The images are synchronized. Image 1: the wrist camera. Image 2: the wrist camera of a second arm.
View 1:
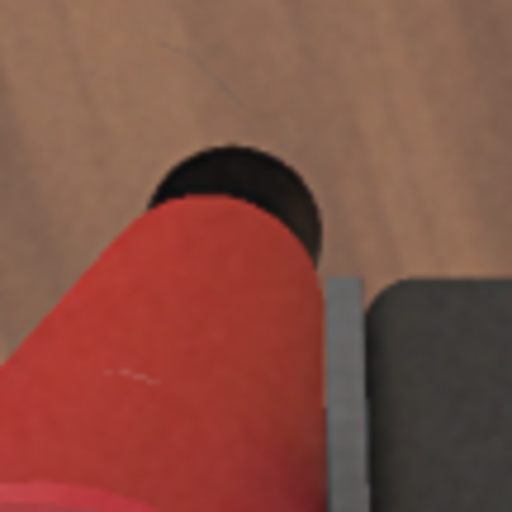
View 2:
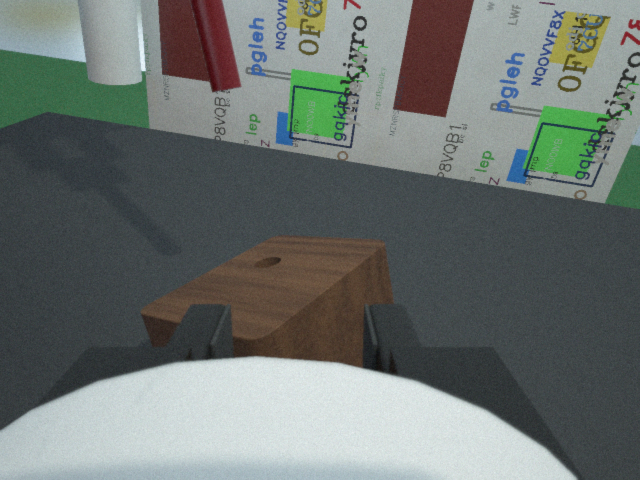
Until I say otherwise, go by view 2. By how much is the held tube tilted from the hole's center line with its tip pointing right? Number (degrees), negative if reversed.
0
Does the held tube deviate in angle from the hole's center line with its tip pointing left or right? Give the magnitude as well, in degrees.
0°
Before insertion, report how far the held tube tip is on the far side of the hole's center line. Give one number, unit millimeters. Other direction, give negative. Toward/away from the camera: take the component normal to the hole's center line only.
0.0
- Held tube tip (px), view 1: (206, 314)
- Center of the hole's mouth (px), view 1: (232, 236)
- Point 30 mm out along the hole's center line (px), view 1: (223, 263)
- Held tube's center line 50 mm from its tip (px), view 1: (172, 405)
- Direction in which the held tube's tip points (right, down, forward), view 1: [0.00, 0.09, 1.00]
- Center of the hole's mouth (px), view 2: (267, 262)
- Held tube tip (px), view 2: (227, 89)
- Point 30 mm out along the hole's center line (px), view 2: (251, 195)
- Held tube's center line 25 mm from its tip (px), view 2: (210, 19)
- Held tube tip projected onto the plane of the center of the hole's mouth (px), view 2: (267, 262)
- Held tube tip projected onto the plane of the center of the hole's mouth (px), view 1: (231, 236)
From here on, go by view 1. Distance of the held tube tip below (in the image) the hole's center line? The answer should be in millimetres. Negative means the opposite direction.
0.0
